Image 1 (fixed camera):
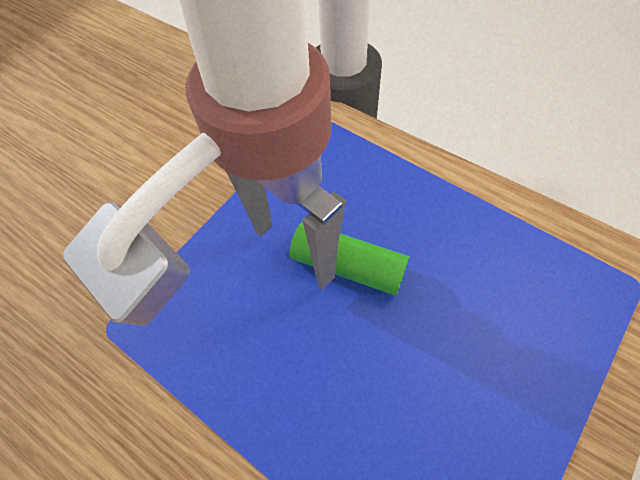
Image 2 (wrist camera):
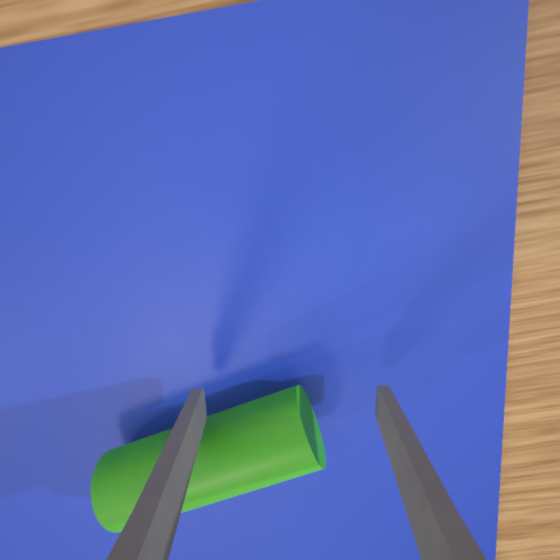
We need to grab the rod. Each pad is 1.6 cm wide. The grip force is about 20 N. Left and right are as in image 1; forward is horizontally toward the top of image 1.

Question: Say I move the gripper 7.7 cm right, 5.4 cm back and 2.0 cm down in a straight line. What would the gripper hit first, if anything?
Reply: The rod
